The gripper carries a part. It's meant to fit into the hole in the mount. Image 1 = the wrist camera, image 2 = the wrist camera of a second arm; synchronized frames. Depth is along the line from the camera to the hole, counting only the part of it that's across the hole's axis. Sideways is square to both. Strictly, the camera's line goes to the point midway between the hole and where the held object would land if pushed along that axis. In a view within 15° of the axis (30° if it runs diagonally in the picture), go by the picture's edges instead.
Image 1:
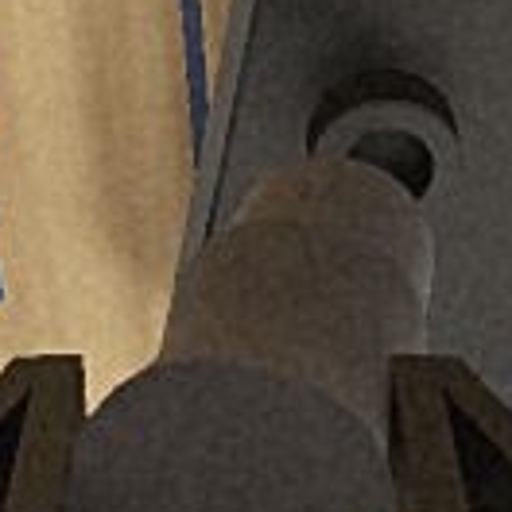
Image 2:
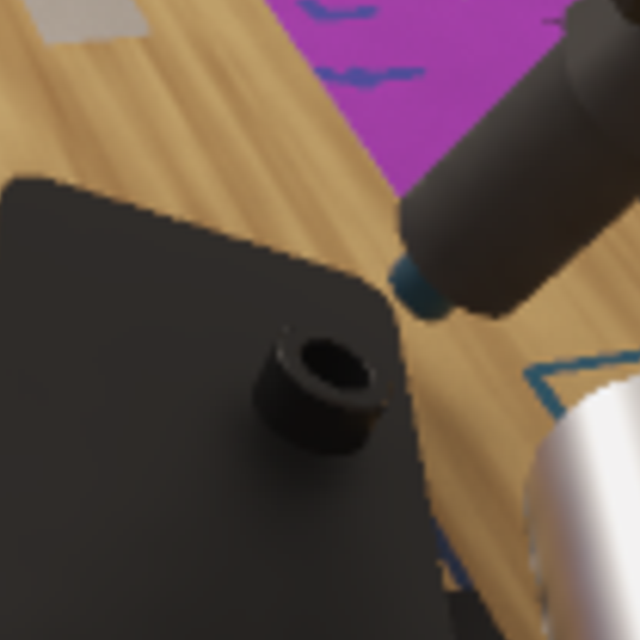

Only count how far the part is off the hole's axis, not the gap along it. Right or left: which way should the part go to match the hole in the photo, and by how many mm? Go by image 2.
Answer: Left, 4.2 mm
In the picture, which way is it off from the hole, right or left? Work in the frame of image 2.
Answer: right
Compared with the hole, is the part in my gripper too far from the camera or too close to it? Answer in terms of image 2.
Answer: It's too far from the camera.
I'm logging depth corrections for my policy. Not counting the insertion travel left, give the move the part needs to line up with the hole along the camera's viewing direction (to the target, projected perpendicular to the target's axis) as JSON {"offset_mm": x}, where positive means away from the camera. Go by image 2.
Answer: {"offset_mm": -2.8}
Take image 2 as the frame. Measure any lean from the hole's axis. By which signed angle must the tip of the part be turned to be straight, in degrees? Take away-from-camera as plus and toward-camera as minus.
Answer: -5°
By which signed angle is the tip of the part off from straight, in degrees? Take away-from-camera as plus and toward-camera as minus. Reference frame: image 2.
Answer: +5°
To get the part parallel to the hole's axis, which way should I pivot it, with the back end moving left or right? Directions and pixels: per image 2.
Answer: Left
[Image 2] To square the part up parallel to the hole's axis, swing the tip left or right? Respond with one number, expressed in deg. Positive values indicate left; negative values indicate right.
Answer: -15
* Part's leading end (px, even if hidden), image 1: [340, 231]
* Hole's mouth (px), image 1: [387, 172]
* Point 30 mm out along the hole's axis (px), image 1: [413, 338]
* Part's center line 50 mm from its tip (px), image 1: [255, 453]
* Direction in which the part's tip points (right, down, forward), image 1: [0.16, -0.37, 0.92]
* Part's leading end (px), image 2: [417, 293]
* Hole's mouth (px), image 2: [336, 364]
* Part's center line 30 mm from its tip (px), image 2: [596, 123]
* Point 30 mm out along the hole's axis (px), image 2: [451, 153]
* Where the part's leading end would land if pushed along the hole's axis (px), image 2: [374, 370]
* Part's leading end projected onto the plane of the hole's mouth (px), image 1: [334, 173]
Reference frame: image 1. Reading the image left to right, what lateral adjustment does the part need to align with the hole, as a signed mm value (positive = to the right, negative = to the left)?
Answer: +5.0 mm
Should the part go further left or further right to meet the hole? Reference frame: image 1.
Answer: right
